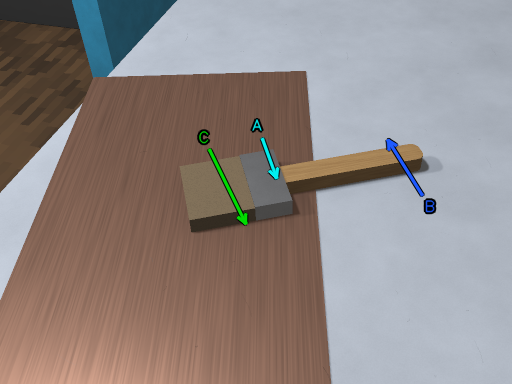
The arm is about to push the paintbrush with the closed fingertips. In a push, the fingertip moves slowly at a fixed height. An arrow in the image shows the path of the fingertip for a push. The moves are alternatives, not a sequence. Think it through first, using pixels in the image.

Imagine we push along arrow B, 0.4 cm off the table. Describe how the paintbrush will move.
Center of mass: [277, 181]
Path: [422, 194] to [388, 140]
Looking along the push, its line passes 9.5 cm right of the center of mass.
Pushing on the right turns it counterclockwise.
Answer: It slides, and turns counterclockwise by about 20° (seen from above).

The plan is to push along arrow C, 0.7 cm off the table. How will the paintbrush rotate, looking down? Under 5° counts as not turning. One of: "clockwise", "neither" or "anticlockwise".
Center of mass: [277, 181]
Path: [209, 149] to [245, 223]
Looking along the push, its line passes 3.5 cm right of the center of mass.
Pushing on the right turns it counterclockwise.
Answer: anticlockwise
